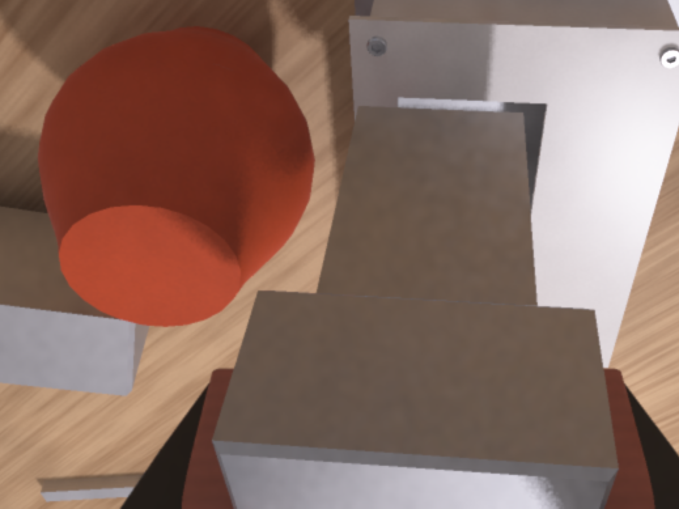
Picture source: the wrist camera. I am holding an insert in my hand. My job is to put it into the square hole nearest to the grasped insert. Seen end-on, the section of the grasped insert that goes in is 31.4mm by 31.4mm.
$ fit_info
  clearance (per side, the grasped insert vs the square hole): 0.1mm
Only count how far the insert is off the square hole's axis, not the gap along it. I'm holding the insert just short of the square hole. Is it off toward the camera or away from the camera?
It's off toward the camera.
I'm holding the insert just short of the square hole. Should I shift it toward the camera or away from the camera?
I should shift it away from the camera.
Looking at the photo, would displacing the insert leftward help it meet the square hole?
No
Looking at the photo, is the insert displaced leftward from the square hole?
Yes
